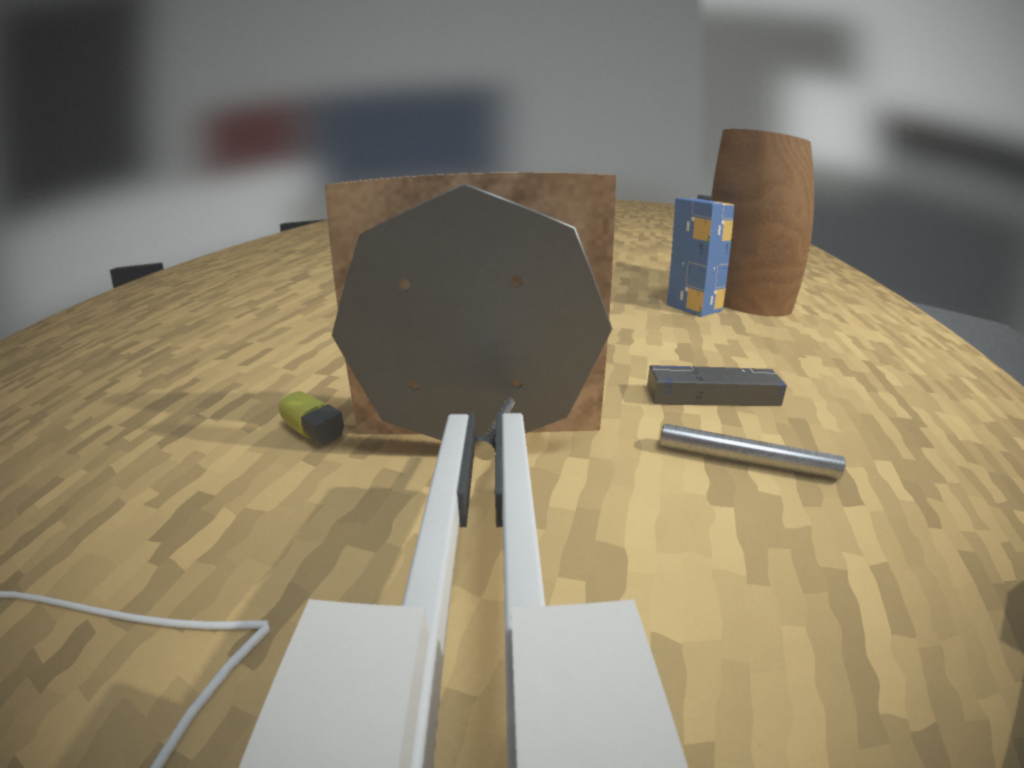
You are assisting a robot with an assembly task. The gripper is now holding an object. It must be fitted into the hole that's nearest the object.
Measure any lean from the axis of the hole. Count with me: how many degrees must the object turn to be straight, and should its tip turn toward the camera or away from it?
4 degrees, away from the camera.

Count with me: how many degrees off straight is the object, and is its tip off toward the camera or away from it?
4 degrees, toward the camera.

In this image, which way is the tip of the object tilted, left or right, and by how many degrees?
Right, 18 degrees

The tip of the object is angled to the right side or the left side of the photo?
It is angled to the right side.

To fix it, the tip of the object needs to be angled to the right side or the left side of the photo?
It needs to be angled to the left side.

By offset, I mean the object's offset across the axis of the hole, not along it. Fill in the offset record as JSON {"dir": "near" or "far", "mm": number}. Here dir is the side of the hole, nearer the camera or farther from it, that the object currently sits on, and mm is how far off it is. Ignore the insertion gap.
{"dir": "far", "mm": 4.2}

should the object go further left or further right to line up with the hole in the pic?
further right

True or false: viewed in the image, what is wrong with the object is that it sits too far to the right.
False

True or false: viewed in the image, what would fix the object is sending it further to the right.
True
